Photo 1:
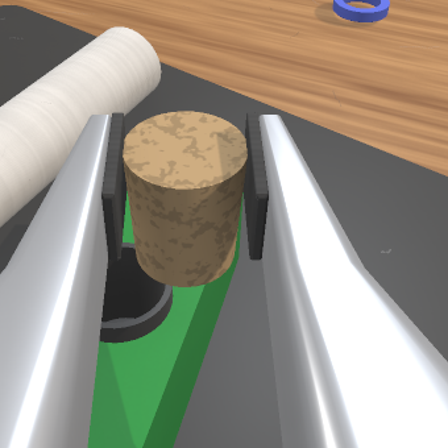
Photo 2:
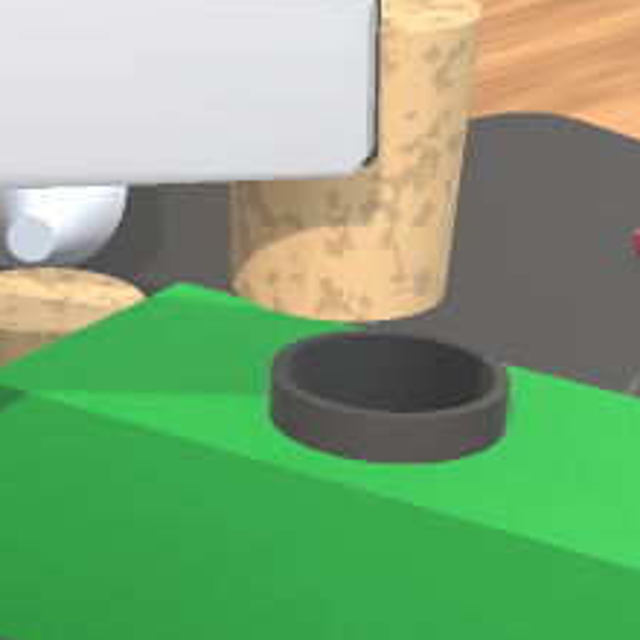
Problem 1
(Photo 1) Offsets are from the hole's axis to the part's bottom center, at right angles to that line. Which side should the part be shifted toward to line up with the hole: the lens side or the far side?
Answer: the far side
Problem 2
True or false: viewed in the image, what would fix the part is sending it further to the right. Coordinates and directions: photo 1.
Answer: False
